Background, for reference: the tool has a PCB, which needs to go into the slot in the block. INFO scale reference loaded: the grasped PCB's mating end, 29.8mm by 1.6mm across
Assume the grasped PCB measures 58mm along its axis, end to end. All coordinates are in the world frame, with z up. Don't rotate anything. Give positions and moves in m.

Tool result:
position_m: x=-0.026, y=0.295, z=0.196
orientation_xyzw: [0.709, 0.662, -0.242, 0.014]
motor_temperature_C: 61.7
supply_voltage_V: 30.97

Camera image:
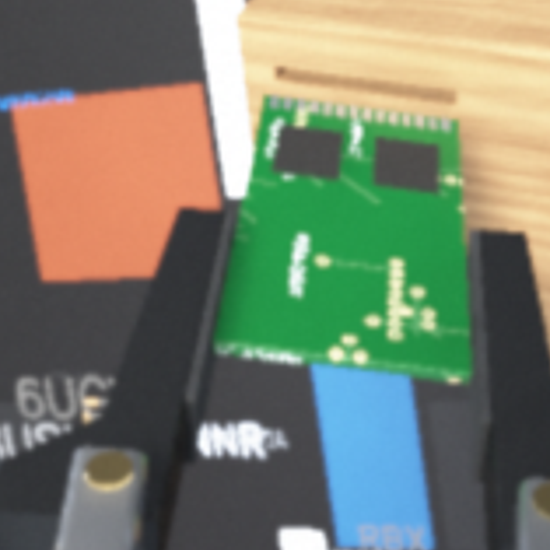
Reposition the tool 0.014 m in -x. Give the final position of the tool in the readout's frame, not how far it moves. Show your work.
Now at x=-0.026, y=0.295, z=0.196
Move by x=-0.014, y=0.000, z=0.000
x: -0.026 - 0.014 = -0.040
y: 0.295 + 0.000 = 0.295
z: 0.196 + 0.000 = 0.196
So: x=-0.040, y=0.295, z=0.196
